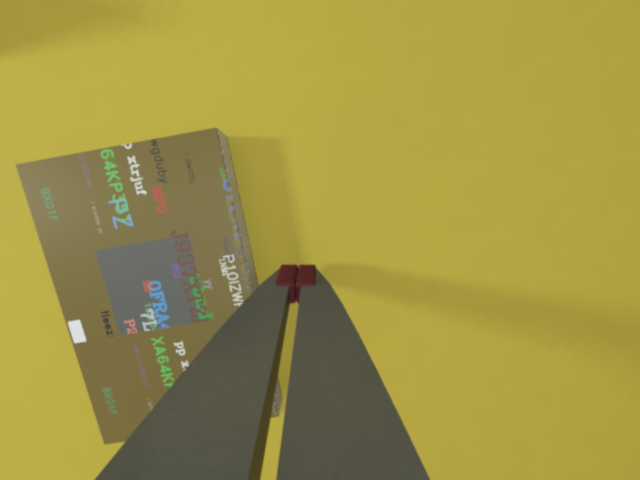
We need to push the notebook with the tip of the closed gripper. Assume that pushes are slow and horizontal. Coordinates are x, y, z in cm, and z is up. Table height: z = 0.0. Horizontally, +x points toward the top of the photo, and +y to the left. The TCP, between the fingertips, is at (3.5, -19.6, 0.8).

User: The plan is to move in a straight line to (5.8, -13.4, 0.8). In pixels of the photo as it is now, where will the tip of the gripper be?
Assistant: (165, 224)

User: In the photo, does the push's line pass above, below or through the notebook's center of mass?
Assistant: Above it

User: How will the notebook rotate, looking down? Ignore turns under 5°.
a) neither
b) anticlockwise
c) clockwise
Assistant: b

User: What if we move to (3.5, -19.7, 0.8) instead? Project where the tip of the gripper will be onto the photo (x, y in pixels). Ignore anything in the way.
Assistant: (299, 273)

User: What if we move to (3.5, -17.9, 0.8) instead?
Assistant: (262, 273)

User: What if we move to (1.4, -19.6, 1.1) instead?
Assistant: (298, 318)
